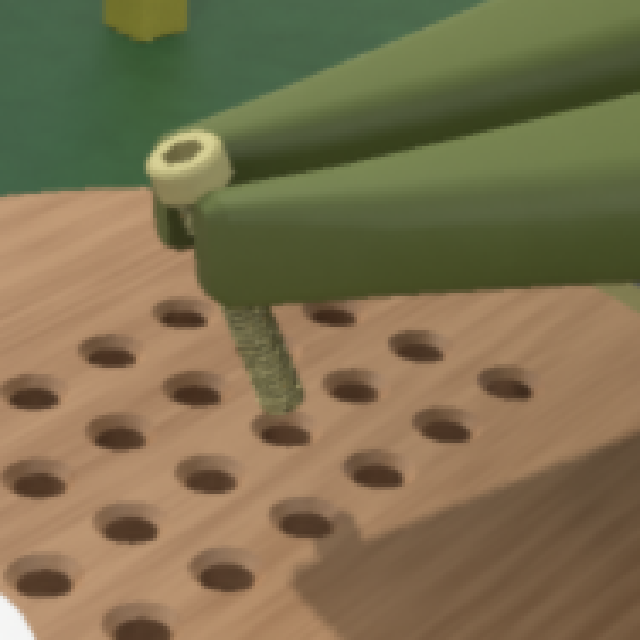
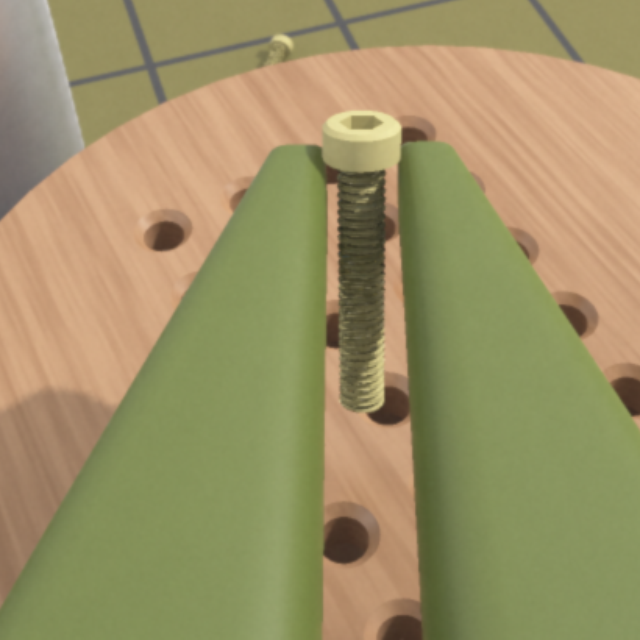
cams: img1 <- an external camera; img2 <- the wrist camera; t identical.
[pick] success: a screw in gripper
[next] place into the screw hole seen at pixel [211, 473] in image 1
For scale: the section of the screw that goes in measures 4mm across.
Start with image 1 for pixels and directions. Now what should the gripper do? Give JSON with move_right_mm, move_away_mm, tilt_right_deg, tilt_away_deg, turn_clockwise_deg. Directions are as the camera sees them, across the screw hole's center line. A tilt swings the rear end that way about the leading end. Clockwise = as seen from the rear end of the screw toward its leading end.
{"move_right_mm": -5.8, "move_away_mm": 0.0, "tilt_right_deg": 20, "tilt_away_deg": 8, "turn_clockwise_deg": 0}
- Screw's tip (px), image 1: (283,401)
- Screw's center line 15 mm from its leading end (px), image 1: (226,261)
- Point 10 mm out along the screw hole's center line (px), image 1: (215,371)
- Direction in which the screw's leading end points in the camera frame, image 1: [0.26, 0.76, 0.59]
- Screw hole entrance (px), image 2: (387,399)
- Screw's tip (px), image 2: (361,401)
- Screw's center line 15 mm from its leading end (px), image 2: (361,245)
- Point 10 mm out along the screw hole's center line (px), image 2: (387,333)
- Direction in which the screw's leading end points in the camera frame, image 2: [0.01, 0.92, 0.39]
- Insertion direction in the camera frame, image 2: [0.03, 0.71, 0.70]
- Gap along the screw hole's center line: 7 mm
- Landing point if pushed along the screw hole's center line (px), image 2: (362,448)
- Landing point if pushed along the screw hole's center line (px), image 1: (279,476)
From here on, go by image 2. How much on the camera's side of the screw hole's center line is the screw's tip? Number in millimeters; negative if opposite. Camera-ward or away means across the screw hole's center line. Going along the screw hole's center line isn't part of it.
5
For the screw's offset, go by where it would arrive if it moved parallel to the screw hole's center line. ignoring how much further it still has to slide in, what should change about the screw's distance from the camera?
make it farther
